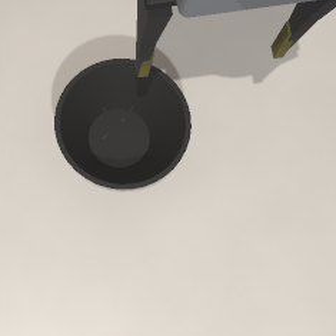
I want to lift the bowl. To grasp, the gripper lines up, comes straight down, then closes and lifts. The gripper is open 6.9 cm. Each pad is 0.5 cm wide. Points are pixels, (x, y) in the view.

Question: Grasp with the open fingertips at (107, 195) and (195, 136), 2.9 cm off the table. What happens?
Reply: It slips out as the fingers close.
